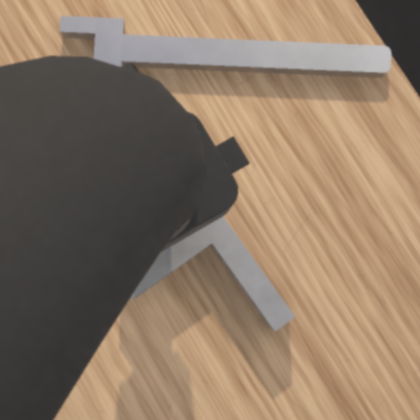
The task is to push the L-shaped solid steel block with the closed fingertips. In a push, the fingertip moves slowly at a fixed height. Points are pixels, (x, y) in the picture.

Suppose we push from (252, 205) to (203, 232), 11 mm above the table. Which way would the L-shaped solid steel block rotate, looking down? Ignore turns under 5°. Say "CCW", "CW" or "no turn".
CCW
